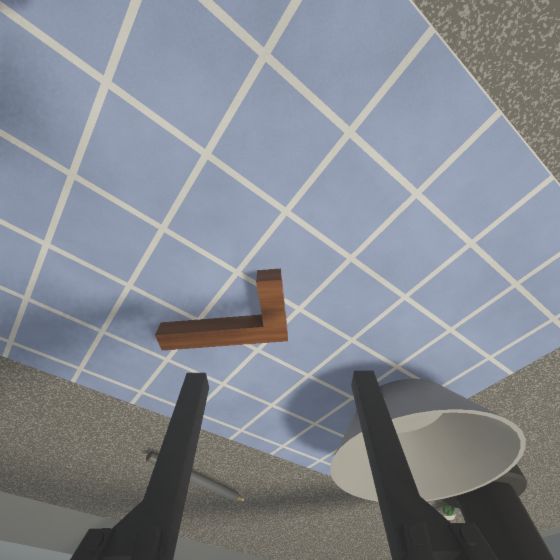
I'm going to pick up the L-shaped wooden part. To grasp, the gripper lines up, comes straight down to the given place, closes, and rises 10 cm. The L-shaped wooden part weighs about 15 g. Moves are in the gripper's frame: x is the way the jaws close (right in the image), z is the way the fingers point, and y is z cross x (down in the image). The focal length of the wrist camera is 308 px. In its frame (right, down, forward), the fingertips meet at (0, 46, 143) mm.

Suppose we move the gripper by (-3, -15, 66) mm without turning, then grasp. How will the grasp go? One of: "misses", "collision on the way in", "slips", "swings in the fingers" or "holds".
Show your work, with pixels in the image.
Open fingertips: (219, 275) and (328, 274)
Their height above the table: 6 mm
Way in: clear.
The fingers overlap it by 6 mm from their tips.
Width at the pads: 15 mm
Once gripped, the pads press on it head-on.
Weight: about 15 g
Center of mass: (236, 322), 44 mm horizontally from the middle of where it's gripped
The pads can hold that.
Answer: holds

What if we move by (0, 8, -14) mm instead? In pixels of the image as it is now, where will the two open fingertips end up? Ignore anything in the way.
(204, 419) and (356, 417)

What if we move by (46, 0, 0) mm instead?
(306, 379) and (450, 377)

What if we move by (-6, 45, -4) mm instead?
(207, 441) and (332, 439)
